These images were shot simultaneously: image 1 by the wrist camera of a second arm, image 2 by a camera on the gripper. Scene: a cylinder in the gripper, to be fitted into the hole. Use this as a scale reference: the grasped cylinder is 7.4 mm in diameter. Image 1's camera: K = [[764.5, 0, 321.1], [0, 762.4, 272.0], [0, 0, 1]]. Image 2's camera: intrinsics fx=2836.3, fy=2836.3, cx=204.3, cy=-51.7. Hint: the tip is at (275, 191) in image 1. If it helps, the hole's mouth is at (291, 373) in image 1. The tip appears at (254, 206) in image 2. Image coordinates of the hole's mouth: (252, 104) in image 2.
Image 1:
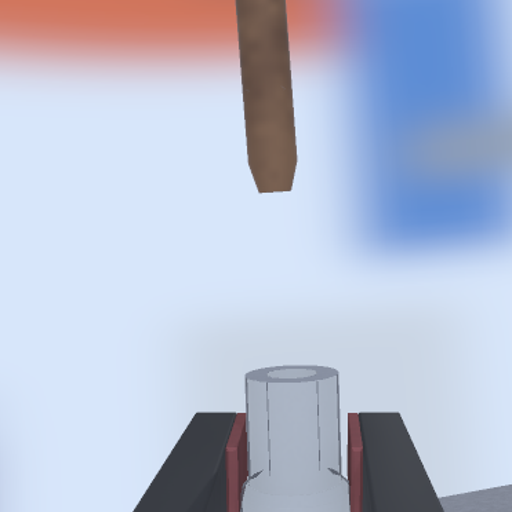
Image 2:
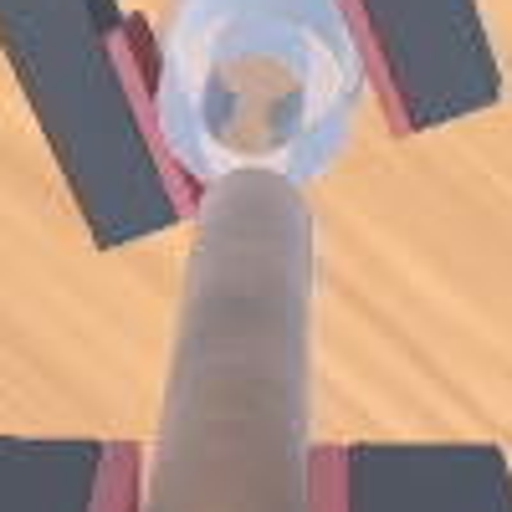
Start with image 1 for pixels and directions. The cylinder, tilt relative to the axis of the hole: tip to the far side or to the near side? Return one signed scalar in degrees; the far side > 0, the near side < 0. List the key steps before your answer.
If it were straight, the cylinder would be seen about 93° from end-on
It's seen about 91° from end-on
Its rear end leans 93 - 91 = 2° to the near side, so its tip points to the far side
Answer: 2
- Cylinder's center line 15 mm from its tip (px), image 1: (267, 90)
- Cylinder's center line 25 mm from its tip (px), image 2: (244, 317)
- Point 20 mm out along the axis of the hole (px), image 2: (238, 183)
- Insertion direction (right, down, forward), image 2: [0.06, -0.21, 0.98]
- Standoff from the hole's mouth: 27.5 mm
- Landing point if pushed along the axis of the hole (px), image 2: (272, 95)
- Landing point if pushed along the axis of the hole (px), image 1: (281, 373)
